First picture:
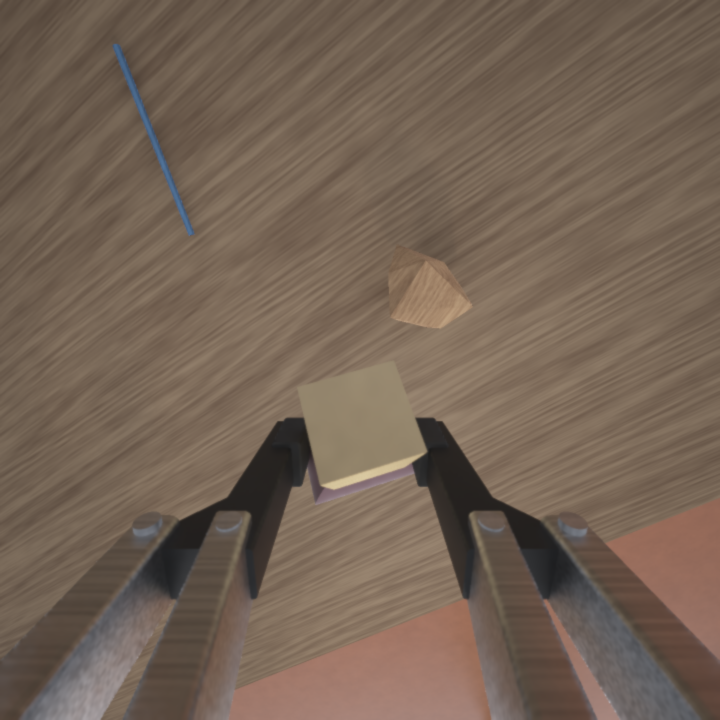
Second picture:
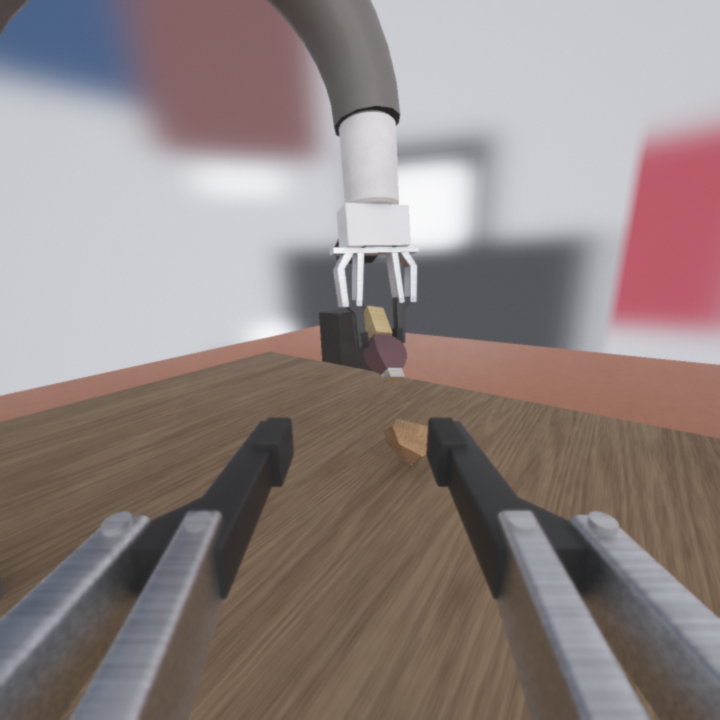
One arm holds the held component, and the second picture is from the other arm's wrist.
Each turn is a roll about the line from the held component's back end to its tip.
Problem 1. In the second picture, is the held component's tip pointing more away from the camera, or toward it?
toward
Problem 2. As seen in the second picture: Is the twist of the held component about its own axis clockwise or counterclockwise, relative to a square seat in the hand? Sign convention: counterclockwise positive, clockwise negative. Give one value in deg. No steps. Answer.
-16.6
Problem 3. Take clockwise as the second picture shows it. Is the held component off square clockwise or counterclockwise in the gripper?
clockwise
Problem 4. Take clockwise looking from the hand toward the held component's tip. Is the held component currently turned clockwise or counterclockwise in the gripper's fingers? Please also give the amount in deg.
counterclockwise, 16.6°
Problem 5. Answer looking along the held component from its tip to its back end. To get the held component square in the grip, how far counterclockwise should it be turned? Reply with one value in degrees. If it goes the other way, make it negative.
16.6
